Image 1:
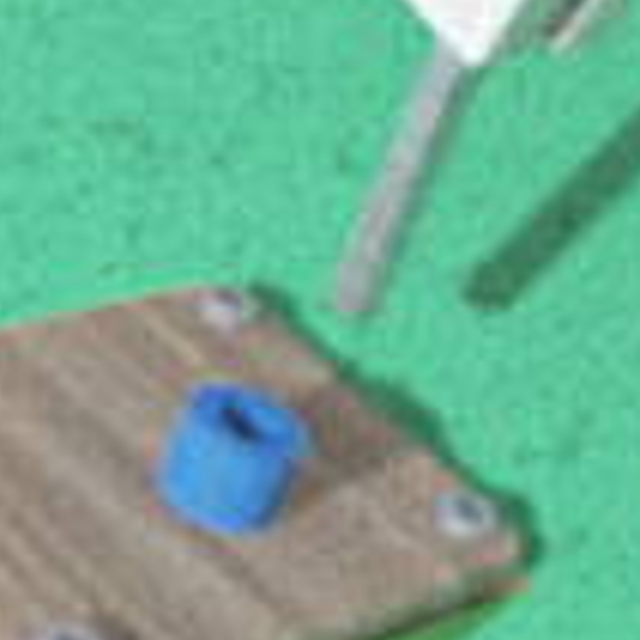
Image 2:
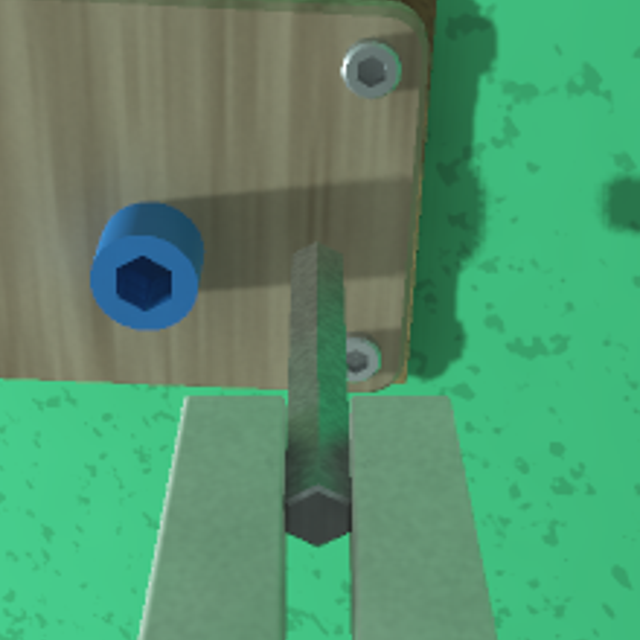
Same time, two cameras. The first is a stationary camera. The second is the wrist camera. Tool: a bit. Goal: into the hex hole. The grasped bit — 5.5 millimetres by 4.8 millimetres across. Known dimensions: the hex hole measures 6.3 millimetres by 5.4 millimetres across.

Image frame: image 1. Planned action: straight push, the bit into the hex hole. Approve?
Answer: Not yet. Twist the bit 2° clockwise, as seen from its tail end. Move the bit 4 mm left and 17 mm closer to the camera. Then guide it straight in.
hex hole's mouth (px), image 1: [249, 421]
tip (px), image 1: [355, 307]
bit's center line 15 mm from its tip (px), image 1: [416, 163]
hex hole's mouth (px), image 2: [144, 283]
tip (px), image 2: [317, 266]
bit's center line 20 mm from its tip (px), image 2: [317, 370]
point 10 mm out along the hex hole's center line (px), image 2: [131, 334]
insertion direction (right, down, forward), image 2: [-0.01, -0.57, 0.82]
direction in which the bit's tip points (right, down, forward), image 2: [-0.03, -0.54, 0.84]
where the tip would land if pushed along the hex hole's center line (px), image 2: [318, 243]
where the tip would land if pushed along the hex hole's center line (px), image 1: [335, 351]
